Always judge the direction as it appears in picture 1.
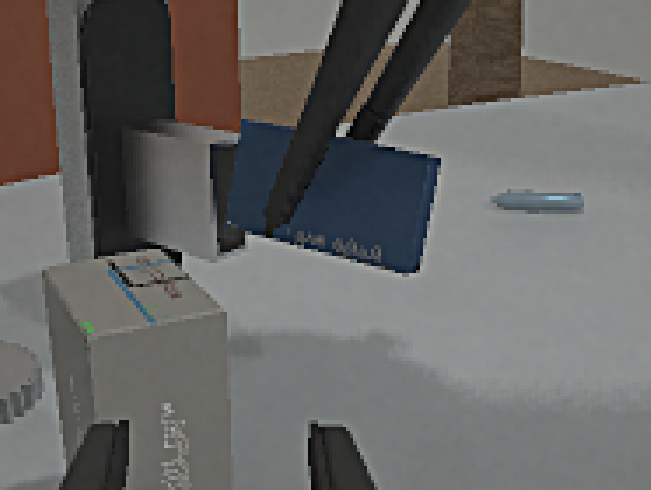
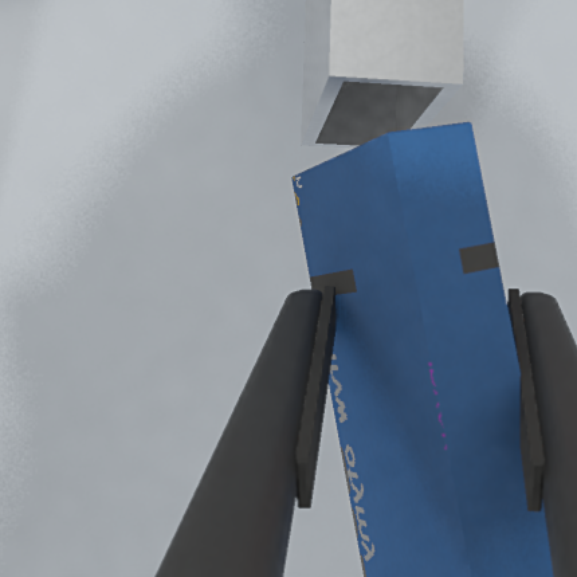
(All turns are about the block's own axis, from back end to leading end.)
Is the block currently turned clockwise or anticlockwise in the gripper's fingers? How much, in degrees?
Clockwise, 26°
